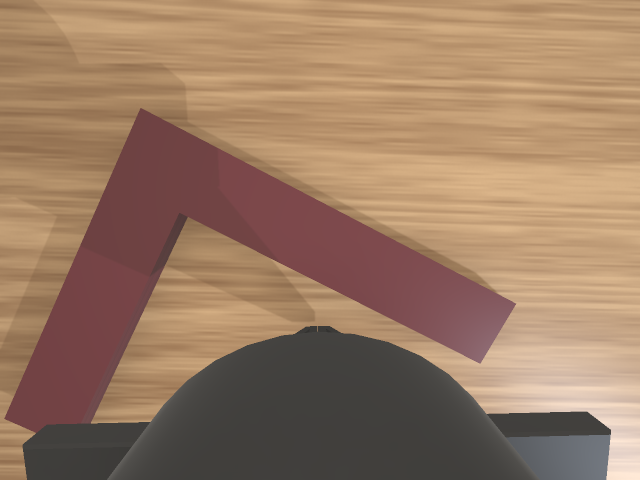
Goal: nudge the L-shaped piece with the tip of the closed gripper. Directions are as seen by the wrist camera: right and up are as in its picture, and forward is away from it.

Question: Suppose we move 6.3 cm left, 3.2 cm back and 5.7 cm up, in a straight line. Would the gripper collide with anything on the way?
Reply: No.

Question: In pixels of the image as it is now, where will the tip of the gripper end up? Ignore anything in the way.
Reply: [111, 177]

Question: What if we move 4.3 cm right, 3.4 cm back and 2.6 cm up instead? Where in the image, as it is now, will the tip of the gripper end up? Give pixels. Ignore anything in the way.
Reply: [460, 279]

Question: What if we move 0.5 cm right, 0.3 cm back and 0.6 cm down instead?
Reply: [329, 349]
